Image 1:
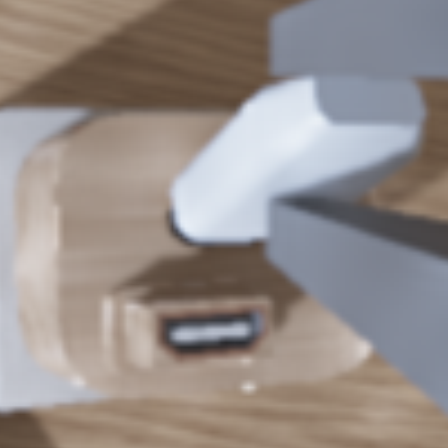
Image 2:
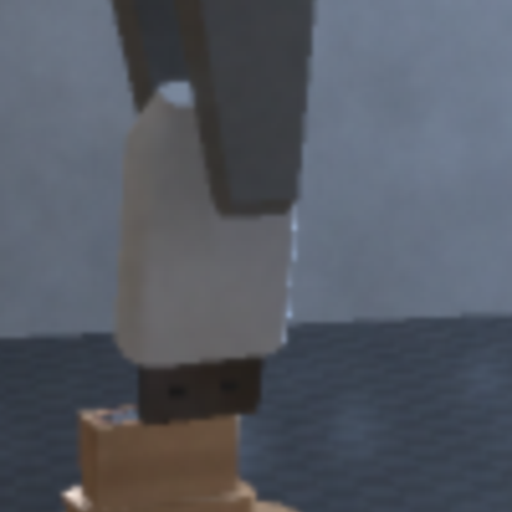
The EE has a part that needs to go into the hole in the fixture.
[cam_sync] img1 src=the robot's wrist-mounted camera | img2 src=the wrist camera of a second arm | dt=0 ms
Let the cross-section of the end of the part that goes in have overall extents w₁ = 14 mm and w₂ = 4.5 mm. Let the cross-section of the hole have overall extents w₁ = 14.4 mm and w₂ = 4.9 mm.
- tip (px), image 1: (217, 229)
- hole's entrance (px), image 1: (213, 333)
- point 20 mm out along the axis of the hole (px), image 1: (281, 345)
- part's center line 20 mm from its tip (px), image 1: (282, 173)
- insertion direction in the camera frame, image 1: [-0.35, 0.11, 0.93]
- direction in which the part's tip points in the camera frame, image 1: [-0.34, 0.42, 0.85]
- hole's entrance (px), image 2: (157, 412)
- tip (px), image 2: (195, 410)
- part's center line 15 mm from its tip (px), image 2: (203, 296)
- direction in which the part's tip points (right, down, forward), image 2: [-0.06, 0.89, 0.45]
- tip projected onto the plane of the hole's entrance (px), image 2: (196, 438)
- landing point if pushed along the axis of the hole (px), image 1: (207, 229)
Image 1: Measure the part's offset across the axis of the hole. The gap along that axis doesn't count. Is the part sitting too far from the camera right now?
No
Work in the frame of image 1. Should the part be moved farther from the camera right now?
Yes
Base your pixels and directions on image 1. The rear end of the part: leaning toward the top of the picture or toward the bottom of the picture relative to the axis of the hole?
up
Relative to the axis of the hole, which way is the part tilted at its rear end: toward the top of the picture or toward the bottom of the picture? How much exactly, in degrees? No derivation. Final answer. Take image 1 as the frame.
18.1° up
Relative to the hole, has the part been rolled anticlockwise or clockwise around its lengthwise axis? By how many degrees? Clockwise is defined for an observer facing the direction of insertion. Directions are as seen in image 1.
1.1° clockwise
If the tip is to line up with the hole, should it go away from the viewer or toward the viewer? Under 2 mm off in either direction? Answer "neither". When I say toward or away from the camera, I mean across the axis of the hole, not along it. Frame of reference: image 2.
away
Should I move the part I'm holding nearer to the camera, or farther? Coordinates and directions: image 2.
I should move it farther.
